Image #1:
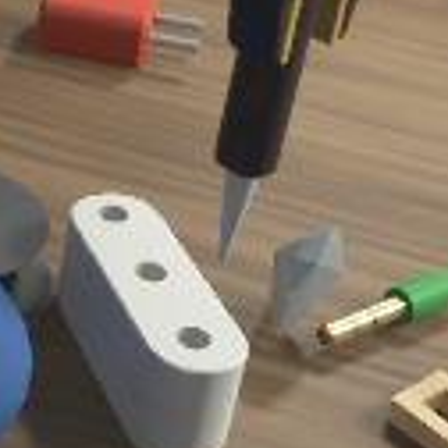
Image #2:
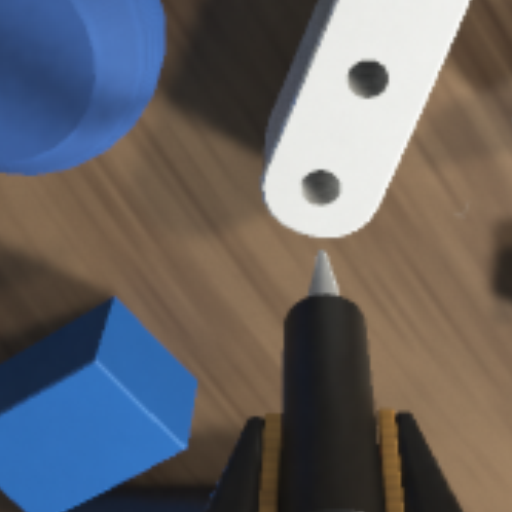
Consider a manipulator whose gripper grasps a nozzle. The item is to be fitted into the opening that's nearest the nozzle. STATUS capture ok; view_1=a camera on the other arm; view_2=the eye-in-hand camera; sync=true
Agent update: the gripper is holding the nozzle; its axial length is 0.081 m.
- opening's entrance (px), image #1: x=193, y=337
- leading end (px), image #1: x=221, y=260
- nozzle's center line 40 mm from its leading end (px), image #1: x=259, y=101
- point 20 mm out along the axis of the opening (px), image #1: x=209, y=267
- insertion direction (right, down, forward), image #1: [-0.14, 0.84, 0.52]
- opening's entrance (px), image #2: x=320, y=188
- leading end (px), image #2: x=322, y=253
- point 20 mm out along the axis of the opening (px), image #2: x=320, y=233
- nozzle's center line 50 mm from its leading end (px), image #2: x=328, y=411
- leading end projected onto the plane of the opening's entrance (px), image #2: x=321, y=199
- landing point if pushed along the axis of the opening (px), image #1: x=202, y=343

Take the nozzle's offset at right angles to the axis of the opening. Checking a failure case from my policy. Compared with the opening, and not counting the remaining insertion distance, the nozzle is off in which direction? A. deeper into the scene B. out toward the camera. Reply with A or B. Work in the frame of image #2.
A
